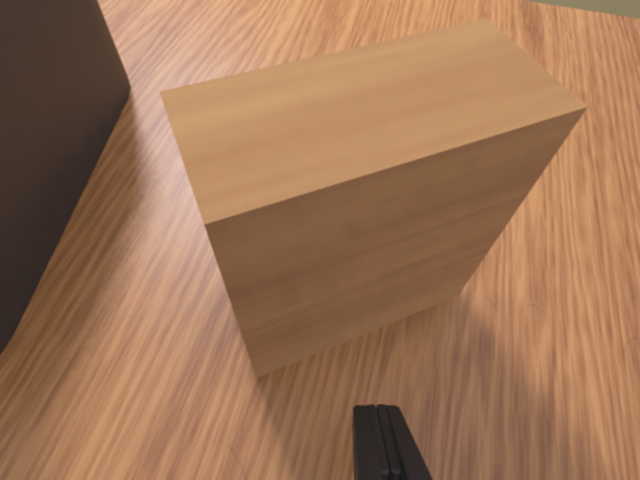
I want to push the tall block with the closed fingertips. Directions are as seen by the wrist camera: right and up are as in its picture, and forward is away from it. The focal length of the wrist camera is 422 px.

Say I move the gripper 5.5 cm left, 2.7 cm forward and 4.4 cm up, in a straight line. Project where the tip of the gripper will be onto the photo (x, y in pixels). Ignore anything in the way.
[155, 205]

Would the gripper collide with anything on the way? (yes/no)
yes

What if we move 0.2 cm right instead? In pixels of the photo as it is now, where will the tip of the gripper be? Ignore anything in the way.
[384, 413]

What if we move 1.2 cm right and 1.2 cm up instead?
[433, 352]

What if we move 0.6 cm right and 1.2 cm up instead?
[404, 355]
